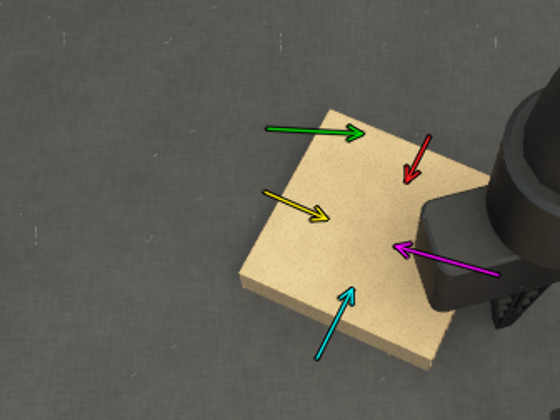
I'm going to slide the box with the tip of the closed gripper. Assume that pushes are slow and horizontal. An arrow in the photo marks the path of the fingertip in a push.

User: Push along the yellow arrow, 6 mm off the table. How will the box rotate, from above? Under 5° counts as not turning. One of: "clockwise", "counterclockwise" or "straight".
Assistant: straight
